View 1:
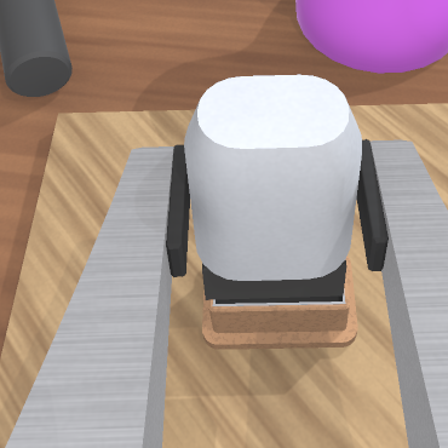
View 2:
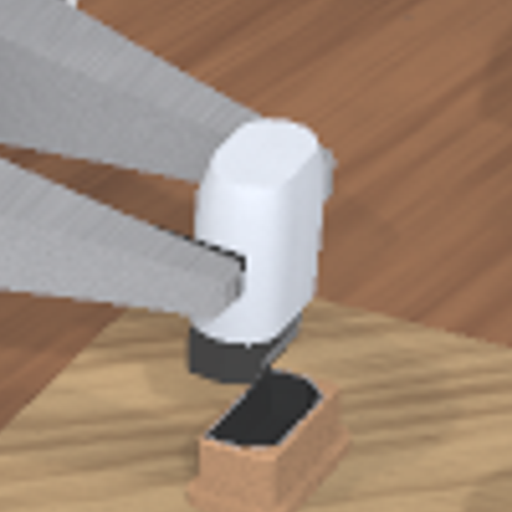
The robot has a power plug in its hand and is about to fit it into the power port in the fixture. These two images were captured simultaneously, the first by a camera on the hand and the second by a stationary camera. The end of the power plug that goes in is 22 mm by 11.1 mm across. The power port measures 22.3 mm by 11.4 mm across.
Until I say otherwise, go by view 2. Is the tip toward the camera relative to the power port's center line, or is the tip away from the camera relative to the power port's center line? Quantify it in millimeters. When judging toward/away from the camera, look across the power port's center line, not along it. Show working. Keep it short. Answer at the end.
View 2: tip at (247, 347), power port at (269, 410)
View 1: tip at (272, 267), power port at (278, 271)
Let g be the gap along the axis, d the offset away from view 2's camera, and s the offset to the right in view 2
s ≈ -3.3 mm
In view 2 it looks 10.3 mm out along the axis: 0.83 g + 0.56 d = 10.3
In view 1 it looks -0.8 mm across the axis (right is positive): -0.88 d - 0.47 s = -0.8
Solving: g = 10.6 mm, d = 2.7 mm
So: 2.7 mm away
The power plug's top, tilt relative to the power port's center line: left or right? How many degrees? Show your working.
Tip at (247, 347)
30 mm back along its center line: (261, 195)
If it were straight, that would be at (245, 188)
The difference has a component of 15.9 px right
At about 6.48 px/mm, that's 15.9 / 6.48 = 2.5 mm
Its top leans asin(2.5 / 30) = 5° that way, so its tip points left
So: 5 degrees right
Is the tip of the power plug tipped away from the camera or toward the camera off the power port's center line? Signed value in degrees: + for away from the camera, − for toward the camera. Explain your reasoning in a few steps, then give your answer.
Tip at (247, 347)
30 mm back along its center line: (261, 195)
If it were straight, that would be at (245, 188)
The difference has a component of 6.6 px toward the camera
At about 3.22 px/mm, that's 6.6 / 3.22 = 2.0 mm
Its top leans asin(2.0 / 30) = 4° that way, so its tip points away from the camera
So: 4
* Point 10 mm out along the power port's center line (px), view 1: (277, 245)
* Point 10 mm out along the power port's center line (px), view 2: (268, 360)
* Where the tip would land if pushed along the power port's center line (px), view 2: (248, 401)
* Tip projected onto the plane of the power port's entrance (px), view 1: (274, 294)
